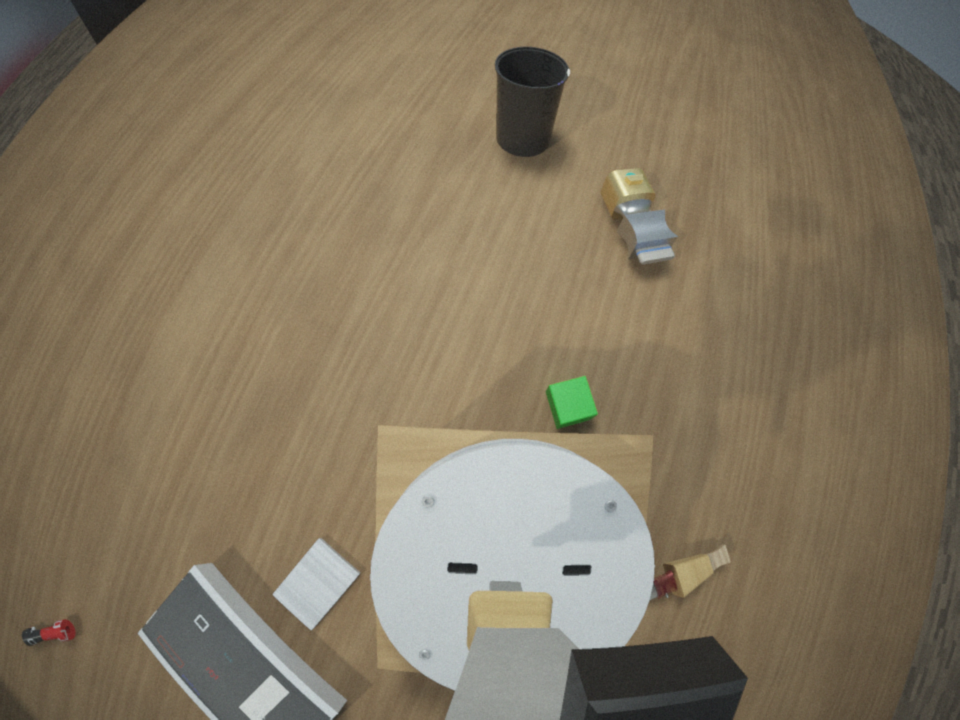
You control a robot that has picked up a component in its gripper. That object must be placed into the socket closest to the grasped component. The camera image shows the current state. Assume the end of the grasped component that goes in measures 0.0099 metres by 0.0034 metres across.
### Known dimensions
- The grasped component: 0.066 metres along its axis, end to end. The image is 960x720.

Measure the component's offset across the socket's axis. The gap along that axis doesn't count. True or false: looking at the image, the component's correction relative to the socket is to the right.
False

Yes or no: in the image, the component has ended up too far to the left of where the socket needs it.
No

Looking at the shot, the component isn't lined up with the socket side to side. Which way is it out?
Right

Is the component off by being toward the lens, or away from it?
Toward the lens, 2.0 mm.
